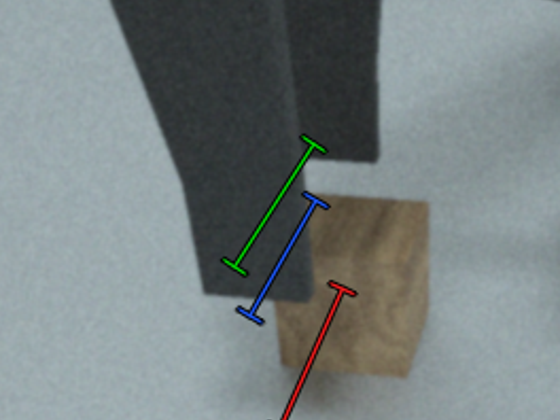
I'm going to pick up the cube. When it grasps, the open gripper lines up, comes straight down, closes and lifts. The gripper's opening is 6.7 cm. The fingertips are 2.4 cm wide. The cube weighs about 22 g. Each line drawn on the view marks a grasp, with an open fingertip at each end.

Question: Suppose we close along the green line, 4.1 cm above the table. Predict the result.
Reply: The fingers miss it, and close on air.
